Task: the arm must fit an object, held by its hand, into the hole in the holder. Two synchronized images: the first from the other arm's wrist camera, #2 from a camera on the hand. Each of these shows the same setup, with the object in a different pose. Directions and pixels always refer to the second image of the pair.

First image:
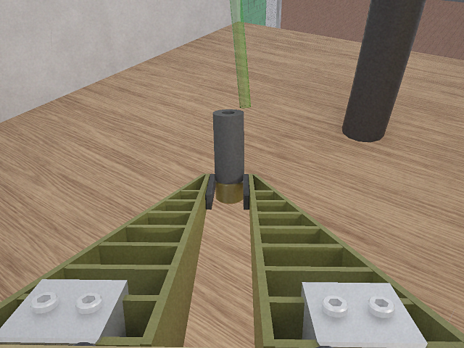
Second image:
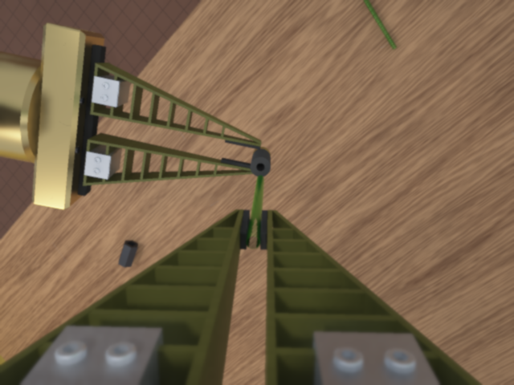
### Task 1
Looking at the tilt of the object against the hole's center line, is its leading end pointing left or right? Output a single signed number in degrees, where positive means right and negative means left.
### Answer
0
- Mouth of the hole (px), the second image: [260, 167]
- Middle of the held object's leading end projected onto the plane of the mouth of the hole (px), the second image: [260, 178]

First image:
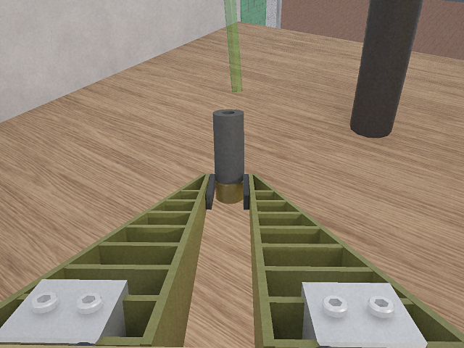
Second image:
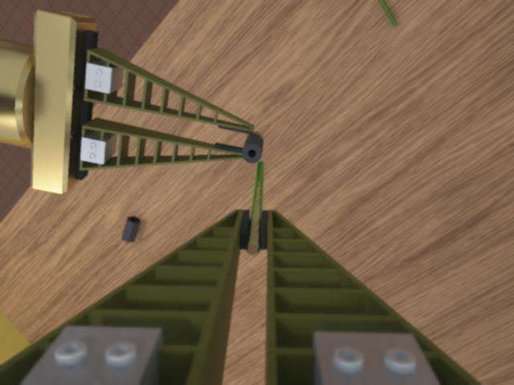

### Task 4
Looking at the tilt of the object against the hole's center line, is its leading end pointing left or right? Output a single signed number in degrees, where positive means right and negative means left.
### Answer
0
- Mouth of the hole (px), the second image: [252, 153]
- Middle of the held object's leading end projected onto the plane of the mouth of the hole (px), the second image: [261, 161]

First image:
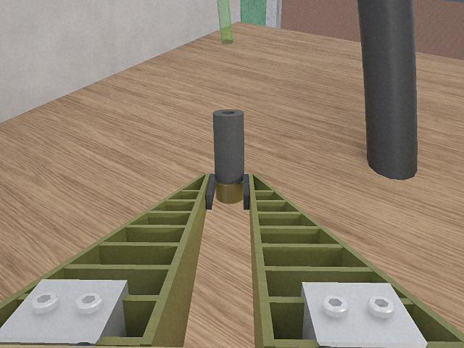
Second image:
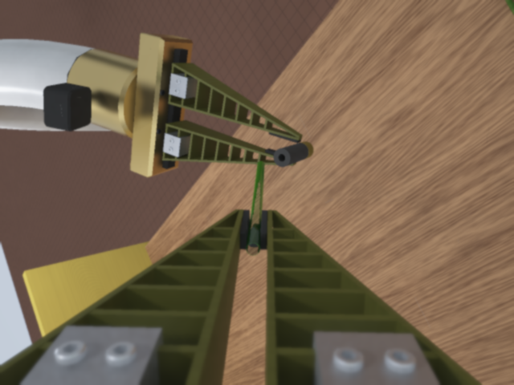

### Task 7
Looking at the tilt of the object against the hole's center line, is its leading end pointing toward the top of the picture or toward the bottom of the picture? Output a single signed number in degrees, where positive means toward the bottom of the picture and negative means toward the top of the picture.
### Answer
-11
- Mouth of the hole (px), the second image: [281, 157]
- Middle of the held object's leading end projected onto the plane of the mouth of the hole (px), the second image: [281, 157]

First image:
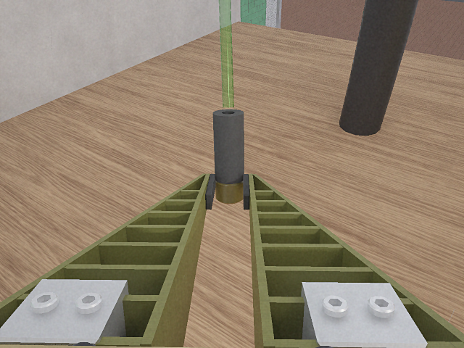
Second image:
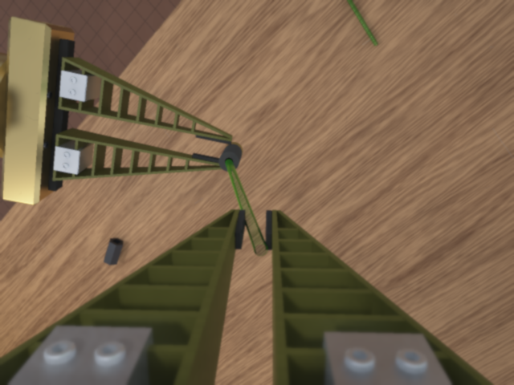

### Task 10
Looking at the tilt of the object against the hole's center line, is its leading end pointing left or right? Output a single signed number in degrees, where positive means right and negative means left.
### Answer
-10
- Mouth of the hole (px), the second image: [228, 161]
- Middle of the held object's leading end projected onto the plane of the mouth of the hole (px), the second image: [229, 162]

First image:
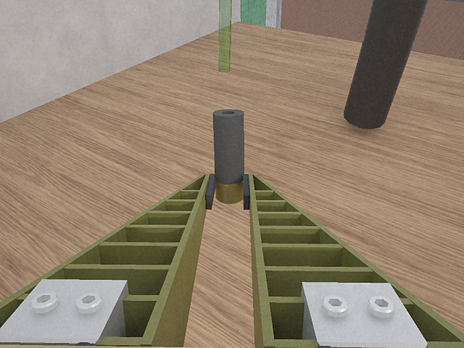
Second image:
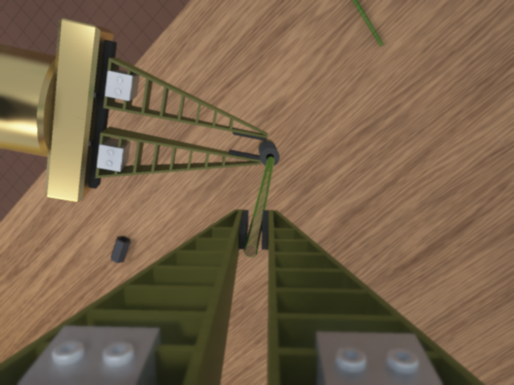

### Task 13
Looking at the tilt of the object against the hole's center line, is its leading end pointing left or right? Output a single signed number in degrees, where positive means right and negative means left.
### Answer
7
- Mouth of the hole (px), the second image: [270, 157]
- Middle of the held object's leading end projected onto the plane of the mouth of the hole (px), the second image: [269, 155]

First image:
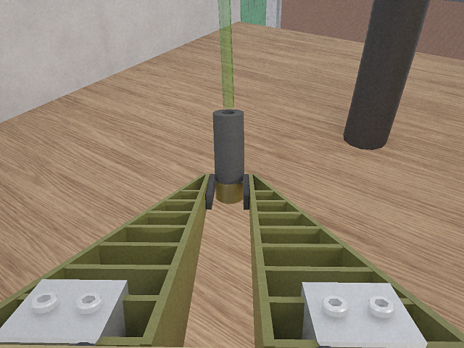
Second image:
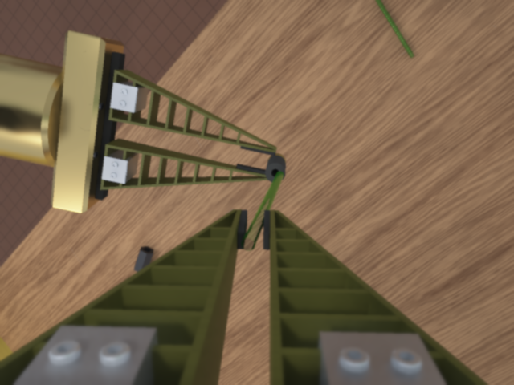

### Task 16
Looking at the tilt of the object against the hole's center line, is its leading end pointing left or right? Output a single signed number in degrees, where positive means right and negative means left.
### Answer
4
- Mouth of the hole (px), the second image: [275, 173]
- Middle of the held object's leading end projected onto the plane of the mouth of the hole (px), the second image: [280, 174]
